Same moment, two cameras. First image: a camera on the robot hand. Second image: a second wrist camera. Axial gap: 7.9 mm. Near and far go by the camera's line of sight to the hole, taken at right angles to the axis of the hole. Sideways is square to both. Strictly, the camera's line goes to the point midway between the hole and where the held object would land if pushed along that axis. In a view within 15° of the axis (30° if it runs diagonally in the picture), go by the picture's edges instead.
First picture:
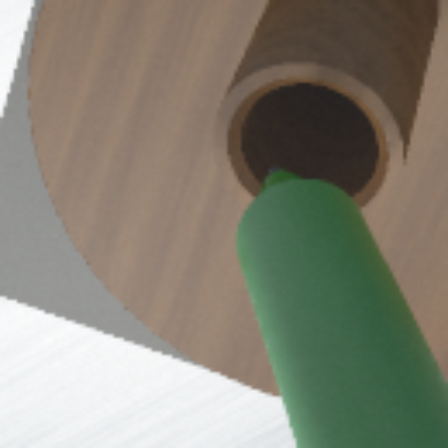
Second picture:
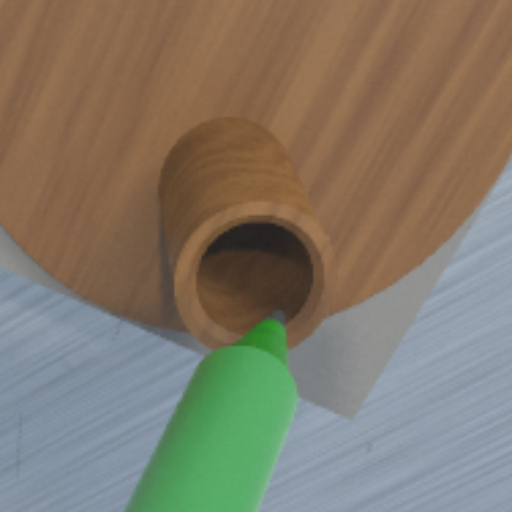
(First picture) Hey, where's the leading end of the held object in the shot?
(274, 172)
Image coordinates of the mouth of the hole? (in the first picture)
(308, 151)
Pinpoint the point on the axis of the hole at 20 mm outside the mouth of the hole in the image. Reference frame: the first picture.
(278, 237)
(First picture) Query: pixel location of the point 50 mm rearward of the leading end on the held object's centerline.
(352, 363)
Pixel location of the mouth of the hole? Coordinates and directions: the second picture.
(255, 282)
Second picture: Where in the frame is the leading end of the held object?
(278, 314)
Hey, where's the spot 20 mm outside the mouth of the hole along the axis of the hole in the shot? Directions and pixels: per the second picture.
(272, 339)
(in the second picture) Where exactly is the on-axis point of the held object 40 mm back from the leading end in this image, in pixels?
(204, 483)
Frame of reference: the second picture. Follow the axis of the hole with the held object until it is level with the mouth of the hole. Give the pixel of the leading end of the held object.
(271, 293)
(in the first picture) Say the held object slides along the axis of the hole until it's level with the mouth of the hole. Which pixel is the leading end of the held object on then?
(286, 140)
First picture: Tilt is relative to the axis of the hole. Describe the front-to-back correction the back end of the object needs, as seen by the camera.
Leaning away from the camera
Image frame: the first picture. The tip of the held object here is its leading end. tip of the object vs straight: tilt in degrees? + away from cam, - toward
+14°
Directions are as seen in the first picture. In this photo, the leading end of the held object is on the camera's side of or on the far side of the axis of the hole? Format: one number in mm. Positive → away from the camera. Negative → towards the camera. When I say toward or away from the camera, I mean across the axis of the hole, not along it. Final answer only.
-0.4
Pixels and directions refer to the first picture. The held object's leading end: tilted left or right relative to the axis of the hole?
left
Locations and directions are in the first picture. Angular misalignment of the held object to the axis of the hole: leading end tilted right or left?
left
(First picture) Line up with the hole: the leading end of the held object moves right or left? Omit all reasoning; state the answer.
right
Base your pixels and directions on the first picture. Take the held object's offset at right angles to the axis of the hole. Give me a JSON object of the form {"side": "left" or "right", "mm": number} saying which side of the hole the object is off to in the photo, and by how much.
{"side": "left", "mm": 2.7}
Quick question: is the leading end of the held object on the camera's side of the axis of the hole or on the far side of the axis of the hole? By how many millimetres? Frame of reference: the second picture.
far side, 2.2 mm
